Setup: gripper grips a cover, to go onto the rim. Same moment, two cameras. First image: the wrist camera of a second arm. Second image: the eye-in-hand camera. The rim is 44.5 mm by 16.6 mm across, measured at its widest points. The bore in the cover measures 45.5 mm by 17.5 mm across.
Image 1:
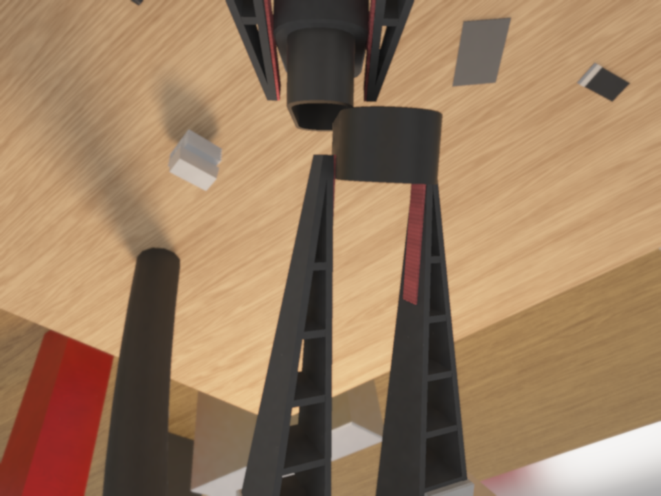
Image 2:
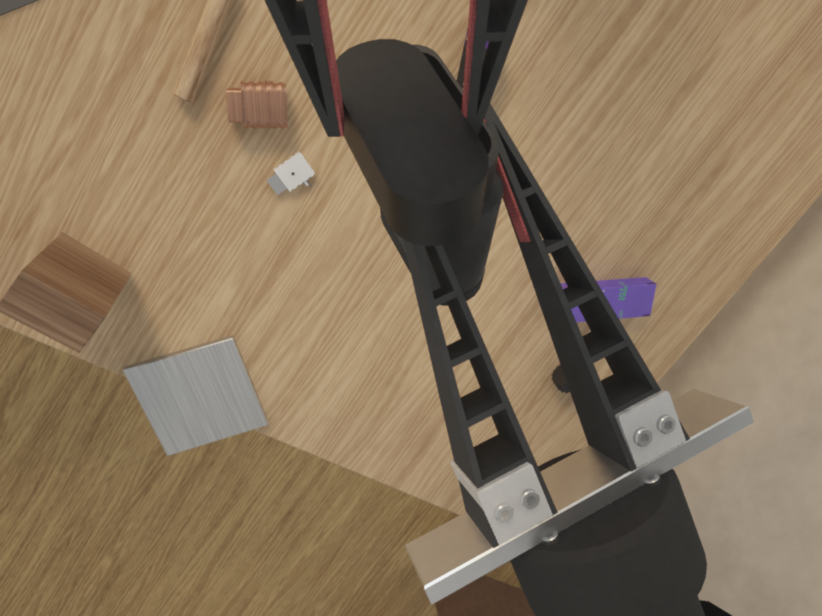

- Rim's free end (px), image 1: (321, 118)
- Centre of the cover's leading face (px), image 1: (380, 118)
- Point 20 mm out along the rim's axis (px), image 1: (320, 191)
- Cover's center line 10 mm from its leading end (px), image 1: (378, 159)
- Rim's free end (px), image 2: (437, 106)
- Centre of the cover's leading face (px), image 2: (407, 162)
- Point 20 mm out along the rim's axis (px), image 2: (440, 43)
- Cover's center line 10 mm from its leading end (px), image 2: (406, 131)
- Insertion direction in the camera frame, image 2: [0.01, 0.39, 0.92]
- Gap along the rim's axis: 2.4 mm
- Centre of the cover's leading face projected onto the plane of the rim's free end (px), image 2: (407, 168)
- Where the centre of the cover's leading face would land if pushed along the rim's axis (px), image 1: (380, 109)

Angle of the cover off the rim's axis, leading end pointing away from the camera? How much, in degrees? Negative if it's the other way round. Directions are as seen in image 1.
-5

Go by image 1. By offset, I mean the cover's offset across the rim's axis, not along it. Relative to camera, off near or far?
Near

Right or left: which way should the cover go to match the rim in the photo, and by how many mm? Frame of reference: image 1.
Left, 15.5 mm

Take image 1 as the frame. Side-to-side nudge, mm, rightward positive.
-15.5 mm

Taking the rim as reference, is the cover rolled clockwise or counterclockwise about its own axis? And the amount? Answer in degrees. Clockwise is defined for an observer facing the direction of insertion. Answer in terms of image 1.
Clockwise, 3°

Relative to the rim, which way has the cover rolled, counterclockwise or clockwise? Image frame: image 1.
Clockwise

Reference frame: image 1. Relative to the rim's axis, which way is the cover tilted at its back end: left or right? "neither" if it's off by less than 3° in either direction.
neither

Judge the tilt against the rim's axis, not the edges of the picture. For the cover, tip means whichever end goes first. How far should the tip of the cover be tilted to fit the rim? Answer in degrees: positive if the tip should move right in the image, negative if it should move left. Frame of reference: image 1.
-2°

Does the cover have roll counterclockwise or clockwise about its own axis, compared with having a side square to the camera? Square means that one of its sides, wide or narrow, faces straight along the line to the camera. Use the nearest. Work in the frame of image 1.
Clockwise

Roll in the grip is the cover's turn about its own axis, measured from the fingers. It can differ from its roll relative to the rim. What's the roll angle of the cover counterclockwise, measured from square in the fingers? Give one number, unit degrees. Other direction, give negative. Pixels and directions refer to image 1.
+23

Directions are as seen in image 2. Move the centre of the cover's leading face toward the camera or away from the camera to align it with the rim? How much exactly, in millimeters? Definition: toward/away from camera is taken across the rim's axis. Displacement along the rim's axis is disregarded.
Away, 18.9 mm

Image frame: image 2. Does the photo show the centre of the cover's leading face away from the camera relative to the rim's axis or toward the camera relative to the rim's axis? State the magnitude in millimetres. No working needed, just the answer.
Toward, 18.9 mm
